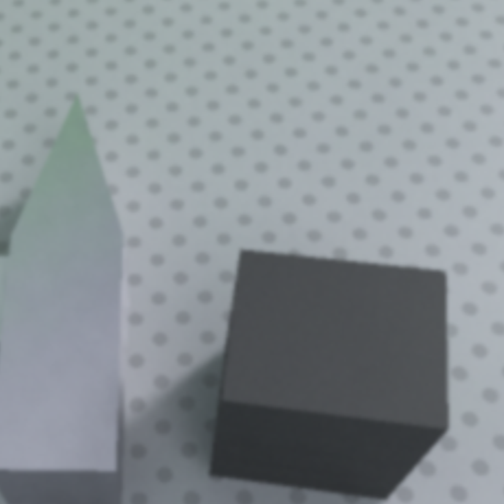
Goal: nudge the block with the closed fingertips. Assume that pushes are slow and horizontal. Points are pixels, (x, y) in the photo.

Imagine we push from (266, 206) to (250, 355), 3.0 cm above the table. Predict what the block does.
It slides, and turns counterclockwise by about 40° (seen from above).
